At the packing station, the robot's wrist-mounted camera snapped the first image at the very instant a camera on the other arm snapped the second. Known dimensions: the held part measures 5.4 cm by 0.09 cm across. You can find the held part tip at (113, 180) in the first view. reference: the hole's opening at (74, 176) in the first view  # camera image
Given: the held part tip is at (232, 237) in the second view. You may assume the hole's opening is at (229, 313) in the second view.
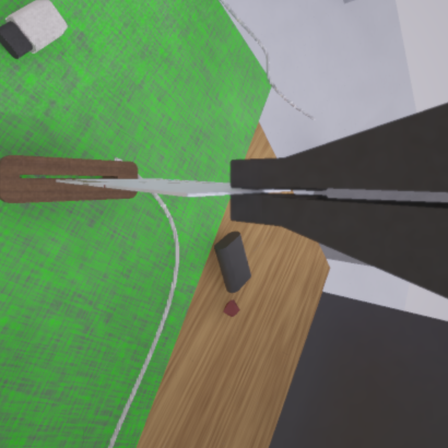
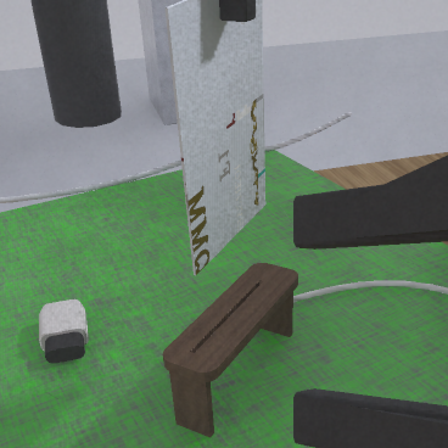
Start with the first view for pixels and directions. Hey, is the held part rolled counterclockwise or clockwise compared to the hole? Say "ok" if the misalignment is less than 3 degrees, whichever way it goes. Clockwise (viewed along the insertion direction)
ok
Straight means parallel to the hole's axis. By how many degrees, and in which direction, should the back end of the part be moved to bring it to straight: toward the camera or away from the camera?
4°, away from the camera
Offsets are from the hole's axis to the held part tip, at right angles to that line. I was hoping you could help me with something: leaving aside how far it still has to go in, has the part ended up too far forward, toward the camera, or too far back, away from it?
back
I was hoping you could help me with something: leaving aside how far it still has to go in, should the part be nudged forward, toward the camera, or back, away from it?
forward
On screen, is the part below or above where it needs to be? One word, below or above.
below
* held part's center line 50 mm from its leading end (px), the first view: (179, 185)
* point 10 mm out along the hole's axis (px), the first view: (83, 177)
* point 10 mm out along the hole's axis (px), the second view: (228, 292)
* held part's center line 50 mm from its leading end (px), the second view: (225, 107)
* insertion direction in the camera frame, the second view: [0.02, 0.83, 0.55]
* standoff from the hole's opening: 34 mm
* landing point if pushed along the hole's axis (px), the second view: (236, 310)
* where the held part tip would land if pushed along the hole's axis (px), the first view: (79, 179)
